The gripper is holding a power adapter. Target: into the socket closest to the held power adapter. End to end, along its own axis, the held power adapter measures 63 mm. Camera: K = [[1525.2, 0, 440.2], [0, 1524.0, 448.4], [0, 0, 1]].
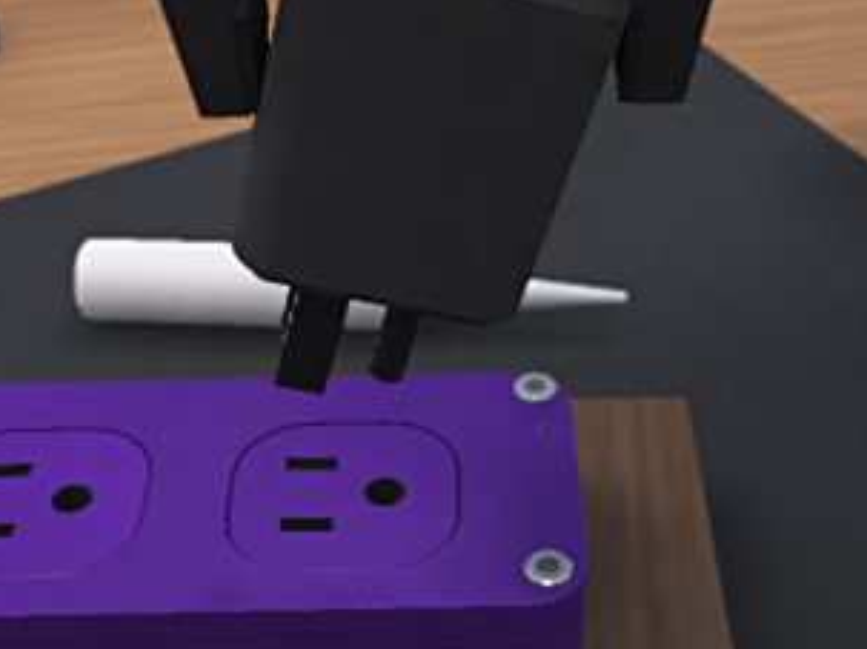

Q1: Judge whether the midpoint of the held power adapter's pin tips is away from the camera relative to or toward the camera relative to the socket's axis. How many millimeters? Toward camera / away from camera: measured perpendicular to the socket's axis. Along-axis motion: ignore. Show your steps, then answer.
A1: Lower end at [340, 365], socket at [344, 492]
Gap along the axis ≈ 29.6 mm
Pushed straight in, it lands at [355, 527]
Its miss has a component of 35.9 px toward the camera
Scale that way ≈ 4.86 px/mm
Offset = 35.9 / 4.86 = 7.4 mm
Final answer: 7.4 mm toward
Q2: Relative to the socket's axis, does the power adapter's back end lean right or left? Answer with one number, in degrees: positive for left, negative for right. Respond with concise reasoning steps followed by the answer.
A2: Lower end at [340, 365]
30 mm back along its center line: [397, 169]
If it were straight, that would be at [321, 163]
The difference has a component of 74.6 px right
At about 8.65 px/mm, that's 74.6 / 8.65 = 8.6 mm
Its back end leans asin(8.6 / 30) = 17° that way, so its lower end points left
Final answer: -17
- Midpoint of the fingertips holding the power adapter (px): [440, 59]
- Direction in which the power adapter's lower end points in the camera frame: [-0.26, 0.72, 0.64]
